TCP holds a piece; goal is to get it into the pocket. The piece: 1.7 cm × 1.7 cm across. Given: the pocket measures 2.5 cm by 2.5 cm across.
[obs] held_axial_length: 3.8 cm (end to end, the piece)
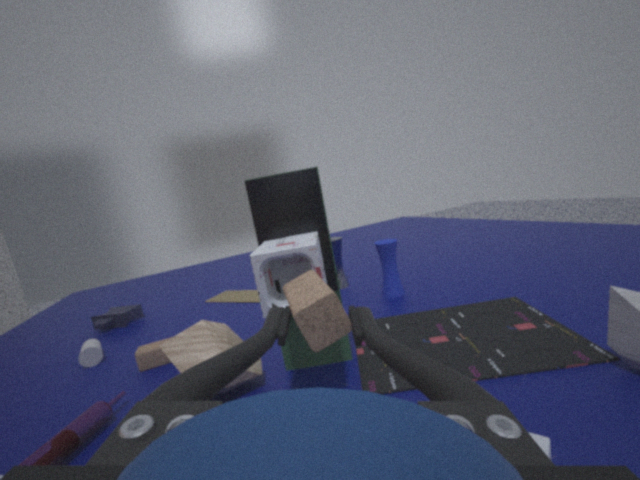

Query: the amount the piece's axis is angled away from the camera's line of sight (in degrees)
19°
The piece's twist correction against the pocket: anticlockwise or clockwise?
The twist correction is clockwise.
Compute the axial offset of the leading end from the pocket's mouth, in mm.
13.2 mm
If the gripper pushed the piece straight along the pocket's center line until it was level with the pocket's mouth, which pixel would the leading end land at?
(307, 284)
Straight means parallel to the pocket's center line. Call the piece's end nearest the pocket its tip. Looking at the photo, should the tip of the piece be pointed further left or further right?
It should be pointed further right.
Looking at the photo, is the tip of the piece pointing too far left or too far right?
It's pointing too far left.
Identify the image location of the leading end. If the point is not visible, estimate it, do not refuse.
(305, 292)
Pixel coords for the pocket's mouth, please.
(289, 281)
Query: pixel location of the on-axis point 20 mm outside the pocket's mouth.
(284, 294)
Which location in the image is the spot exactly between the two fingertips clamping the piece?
(319, 310)
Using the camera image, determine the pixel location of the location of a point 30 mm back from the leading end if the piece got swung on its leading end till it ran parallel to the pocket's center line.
(301, 318)
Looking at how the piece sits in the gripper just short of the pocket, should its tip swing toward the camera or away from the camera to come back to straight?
Its tip should swing 5° toward the camera.
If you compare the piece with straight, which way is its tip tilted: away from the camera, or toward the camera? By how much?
Away from the camera, 5 degrees
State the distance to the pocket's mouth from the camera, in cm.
16.5 cm
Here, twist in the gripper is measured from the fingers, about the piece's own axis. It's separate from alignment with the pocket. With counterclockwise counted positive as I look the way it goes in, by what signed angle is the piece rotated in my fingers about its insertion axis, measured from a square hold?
28°
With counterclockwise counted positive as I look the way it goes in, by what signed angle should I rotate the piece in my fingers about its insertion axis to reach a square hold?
-28°
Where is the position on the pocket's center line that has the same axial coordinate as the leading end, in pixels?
(286, 289)
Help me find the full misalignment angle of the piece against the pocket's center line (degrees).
13°
